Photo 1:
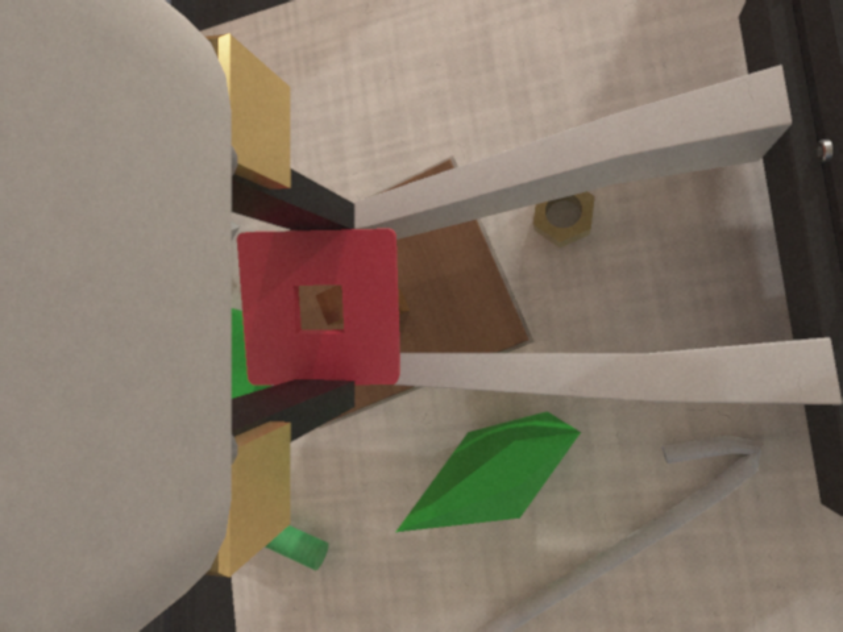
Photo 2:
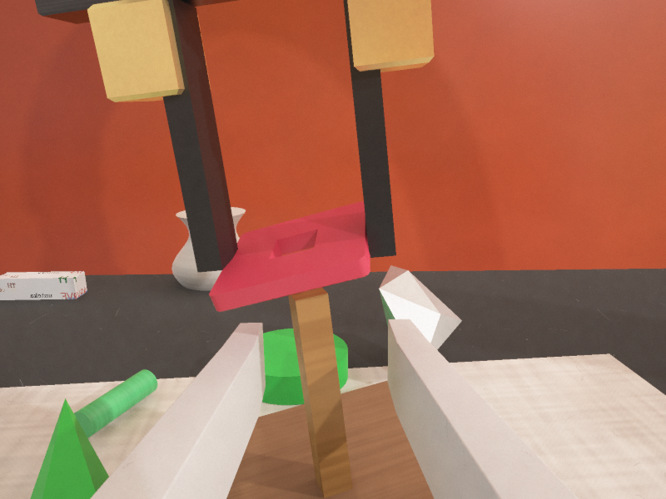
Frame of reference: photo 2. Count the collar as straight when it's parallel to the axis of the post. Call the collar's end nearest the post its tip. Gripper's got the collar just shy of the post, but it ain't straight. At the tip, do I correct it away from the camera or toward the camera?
Toward

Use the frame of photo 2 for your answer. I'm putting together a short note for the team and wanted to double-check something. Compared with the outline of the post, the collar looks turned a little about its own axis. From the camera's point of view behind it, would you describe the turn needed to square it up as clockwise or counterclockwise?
Counterclockwise

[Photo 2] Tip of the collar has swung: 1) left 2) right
2

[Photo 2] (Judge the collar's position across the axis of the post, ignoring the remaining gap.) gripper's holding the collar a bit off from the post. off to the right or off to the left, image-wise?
to the left
